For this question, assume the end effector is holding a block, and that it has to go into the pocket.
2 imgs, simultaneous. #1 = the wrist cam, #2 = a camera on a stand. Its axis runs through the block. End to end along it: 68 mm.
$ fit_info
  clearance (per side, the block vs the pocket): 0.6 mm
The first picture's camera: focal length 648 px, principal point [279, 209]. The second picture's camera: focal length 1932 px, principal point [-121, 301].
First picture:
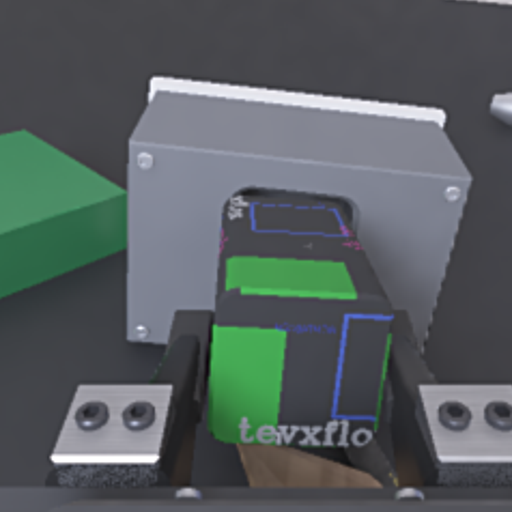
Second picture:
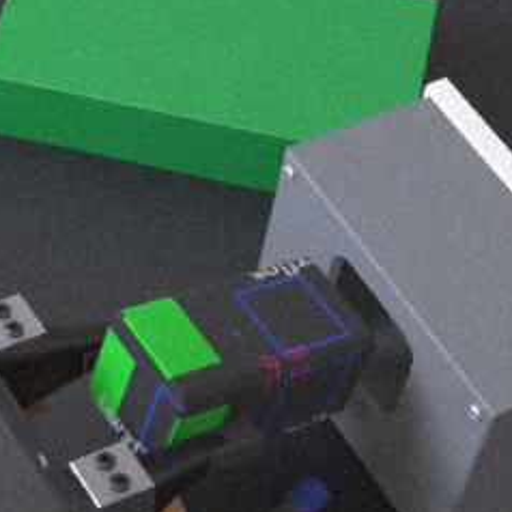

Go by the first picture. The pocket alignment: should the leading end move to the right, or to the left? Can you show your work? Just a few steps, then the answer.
Leading end at [279, 255], pocket at [289, 248]
Gap along the axis ≈ 12.4 mm
Pushed straight in, it lands at [279, 235]
Its miss has a component of 9.4 px to the left
Scale that way ≈ 3.03 px/mm
Offset = 9.4 / 3.03 = 3.1 mm
So: Right
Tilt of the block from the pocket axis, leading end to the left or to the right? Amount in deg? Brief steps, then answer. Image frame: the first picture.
Leading end at [279, 255]
50 mm back along its center line: [292, 332]
If it were straight, that would be at [279, 364]
The difference has a component of 13.2 px to the right
At about 4.17 px/mm, that's 13.2 / 4.17 = 3.2 mm
Its tail end leans asin(3.2 / 50) = 4° that way, so its leading end points to the left
So: 4° left
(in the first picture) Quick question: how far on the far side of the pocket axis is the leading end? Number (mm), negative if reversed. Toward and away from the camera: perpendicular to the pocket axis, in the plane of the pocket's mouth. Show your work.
The first picture: leading end at [279, 255], pocket at [289, 248]
The second picture: leading end at [322, 335], pocket at [362, 340]
Let g be the gap along the axis, d the offset away from the first picture's camera, and s the offset to the right in the first picture
s ≈ -3.1 mm
In the first picture it looks 2.1 mm out along the axis: 0.52 g + 0.85 d + 0.01 s = 2.1
In the second picture it looks 10.1 mm out along the axis: 0.89 g + 0.36 d - 0.27 s = 10.1
Solving: g = 12.5 mm, d = -5.1 mm
So: -5.1
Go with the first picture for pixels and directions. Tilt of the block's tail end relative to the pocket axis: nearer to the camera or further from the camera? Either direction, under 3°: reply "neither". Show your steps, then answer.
Leading end at [279, 255]
50 mm back along its center line: [292, 332]
If it were straight, that would be at [279, 364]
The difference has a component of 29.7 px nearer to the camera
At about 3.26 px/mm, that's 29.7 / 3.26 = 9.1 mm
Its tail end leans asin(9.1 / 50) = 10° that way, so its leading end points further from the camera
So: Nearer
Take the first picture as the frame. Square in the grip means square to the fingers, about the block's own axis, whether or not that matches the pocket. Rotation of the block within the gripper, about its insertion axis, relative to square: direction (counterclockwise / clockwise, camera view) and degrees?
clockwise, 5°
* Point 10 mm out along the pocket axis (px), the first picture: [289, 264]
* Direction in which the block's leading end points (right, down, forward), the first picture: [-0.06, -0.30, 0.95]
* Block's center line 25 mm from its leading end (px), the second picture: [255, 356]
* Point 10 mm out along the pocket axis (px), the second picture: [333, 351]
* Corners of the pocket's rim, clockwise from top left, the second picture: [338, 254], [412, 349], [385, 424], [316, 331]
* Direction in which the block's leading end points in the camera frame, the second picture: [0.88, -0.24, 0.41]
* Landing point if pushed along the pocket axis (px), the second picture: [358, 321]
